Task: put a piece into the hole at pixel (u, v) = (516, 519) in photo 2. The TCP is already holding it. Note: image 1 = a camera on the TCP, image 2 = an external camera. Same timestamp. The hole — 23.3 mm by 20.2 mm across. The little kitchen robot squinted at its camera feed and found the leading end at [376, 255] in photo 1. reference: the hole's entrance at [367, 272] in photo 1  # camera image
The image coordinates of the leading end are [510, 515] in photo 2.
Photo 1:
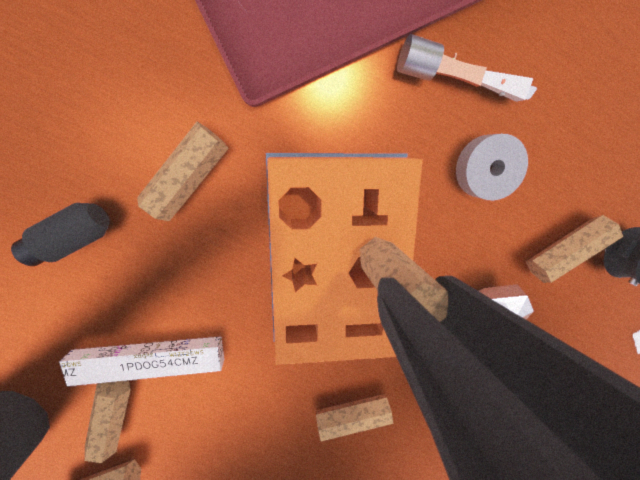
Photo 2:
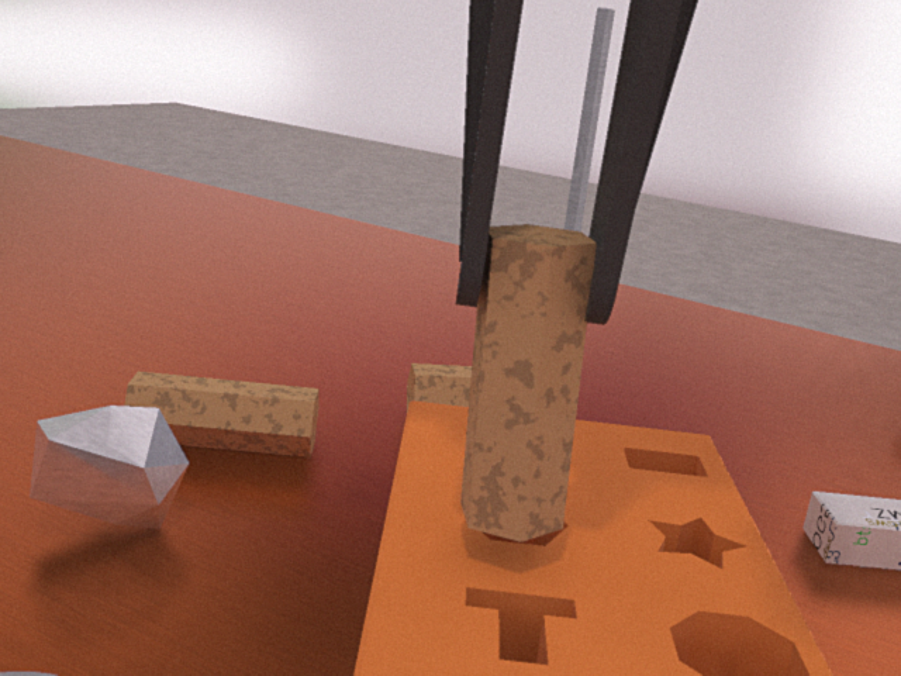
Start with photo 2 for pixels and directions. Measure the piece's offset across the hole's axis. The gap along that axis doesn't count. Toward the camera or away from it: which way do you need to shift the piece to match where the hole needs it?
Away

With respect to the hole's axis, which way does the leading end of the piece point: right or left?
Right

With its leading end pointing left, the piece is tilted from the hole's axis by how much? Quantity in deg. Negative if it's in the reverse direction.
-2

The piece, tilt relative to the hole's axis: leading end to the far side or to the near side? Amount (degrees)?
2 degrees to the near side

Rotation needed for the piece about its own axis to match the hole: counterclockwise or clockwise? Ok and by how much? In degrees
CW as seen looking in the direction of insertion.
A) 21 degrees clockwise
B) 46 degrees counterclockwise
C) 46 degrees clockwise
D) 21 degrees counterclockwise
D

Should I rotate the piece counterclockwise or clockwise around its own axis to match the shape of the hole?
Counterclockwise

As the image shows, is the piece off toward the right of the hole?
No

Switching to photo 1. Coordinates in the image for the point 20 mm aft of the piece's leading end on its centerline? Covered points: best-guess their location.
[389, 269]

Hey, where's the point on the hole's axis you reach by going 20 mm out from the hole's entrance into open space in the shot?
[376, 286]

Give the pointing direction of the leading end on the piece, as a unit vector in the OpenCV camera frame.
[-0.15, -0.31, 0.94]

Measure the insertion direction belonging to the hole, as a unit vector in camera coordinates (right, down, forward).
[-0.11, -0.28, 0.95]

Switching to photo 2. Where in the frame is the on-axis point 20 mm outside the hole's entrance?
[528, 436]

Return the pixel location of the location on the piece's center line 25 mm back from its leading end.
[522, 400]

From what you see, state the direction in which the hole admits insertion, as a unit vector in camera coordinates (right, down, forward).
[-0.11, 0.94, 0.32]

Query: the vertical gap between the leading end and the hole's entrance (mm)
8.4

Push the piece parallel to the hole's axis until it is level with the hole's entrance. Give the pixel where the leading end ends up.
[505, 551]

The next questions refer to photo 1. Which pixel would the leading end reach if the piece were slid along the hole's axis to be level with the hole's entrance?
[372, 250]
